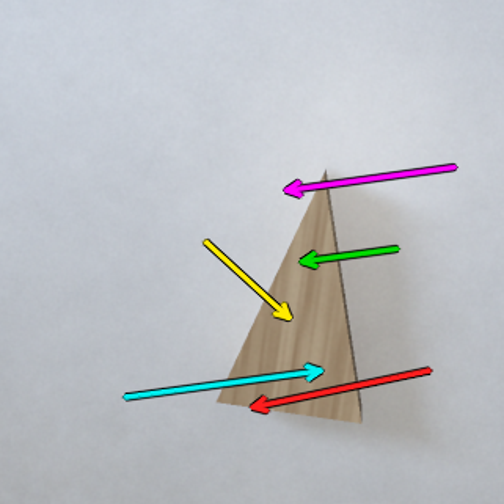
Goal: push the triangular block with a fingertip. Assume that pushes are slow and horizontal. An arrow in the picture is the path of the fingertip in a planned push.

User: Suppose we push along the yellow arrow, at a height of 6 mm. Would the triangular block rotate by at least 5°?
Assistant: No.
